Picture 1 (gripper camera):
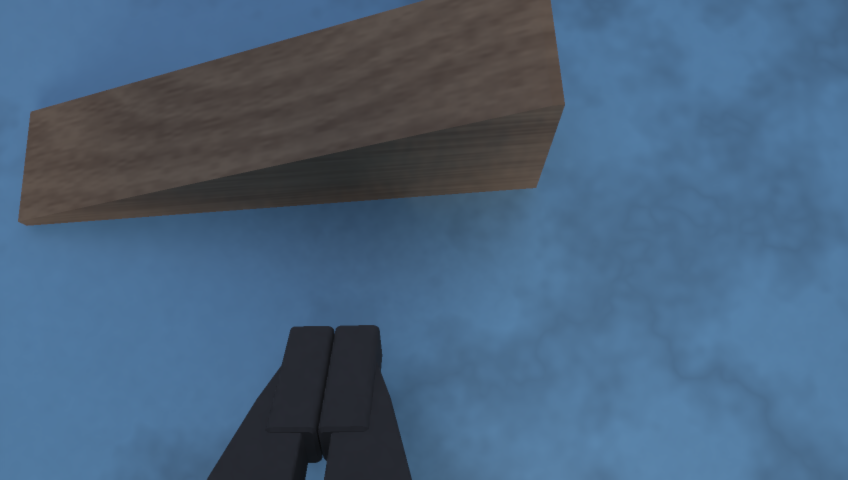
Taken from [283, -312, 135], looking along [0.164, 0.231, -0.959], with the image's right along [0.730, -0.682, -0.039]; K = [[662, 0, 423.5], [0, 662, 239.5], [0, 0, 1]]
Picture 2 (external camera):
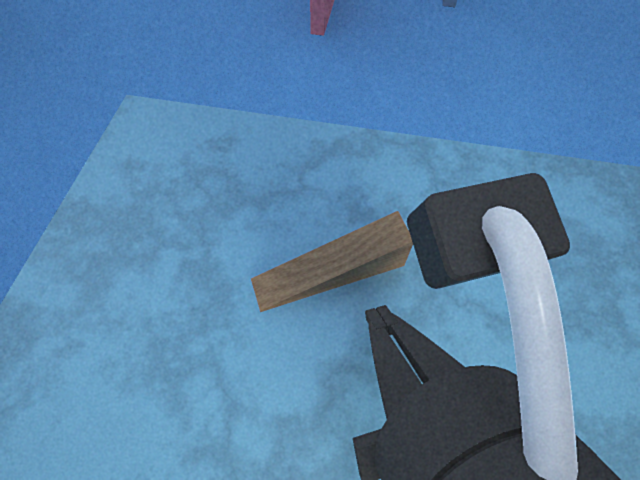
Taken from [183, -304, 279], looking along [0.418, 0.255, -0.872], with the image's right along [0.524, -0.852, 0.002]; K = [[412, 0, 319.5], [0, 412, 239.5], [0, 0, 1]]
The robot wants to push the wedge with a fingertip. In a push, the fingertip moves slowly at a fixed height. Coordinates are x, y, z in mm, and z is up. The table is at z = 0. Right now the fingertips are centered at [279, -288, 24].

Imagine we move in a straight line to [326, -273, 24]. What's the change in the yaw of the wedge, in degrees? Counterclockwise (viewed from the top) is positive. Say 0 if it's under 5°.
10

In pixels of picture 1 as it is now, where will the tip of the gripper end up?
[475, 108]

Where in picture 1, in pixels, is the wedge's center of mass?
[340, 120]
